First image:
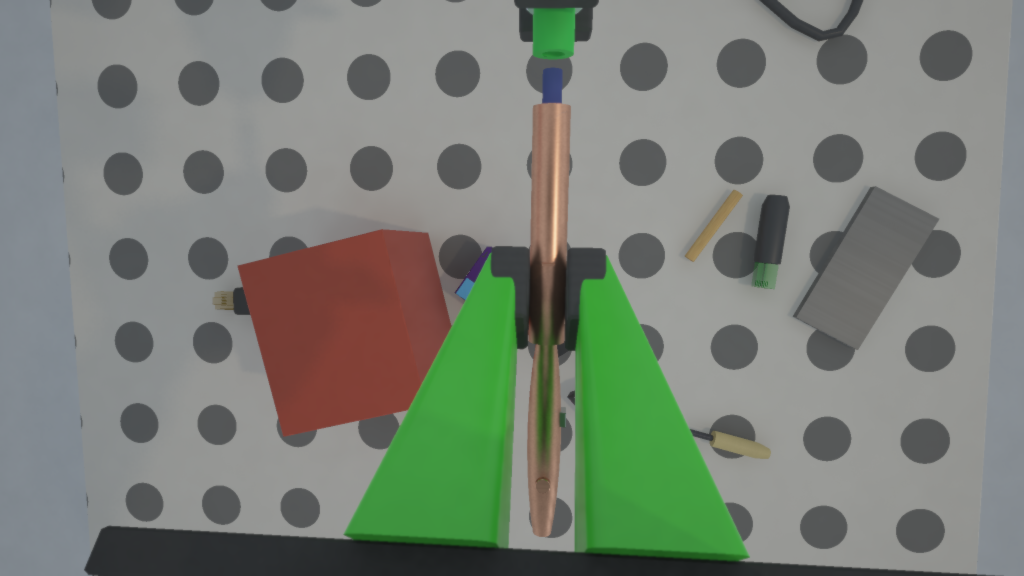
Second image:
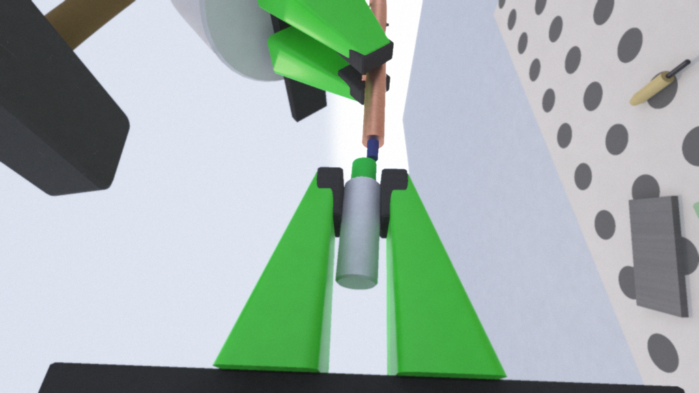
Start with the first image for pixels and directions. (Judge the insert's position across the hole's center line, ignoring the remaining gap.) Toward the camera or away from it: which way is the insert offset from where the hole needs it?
Away

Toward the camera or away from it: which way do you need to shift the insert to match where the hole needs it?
Toward

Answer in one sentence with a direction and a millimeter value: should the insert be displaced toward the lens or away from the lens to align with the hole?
It should be displaced 2 mm toward the lens.
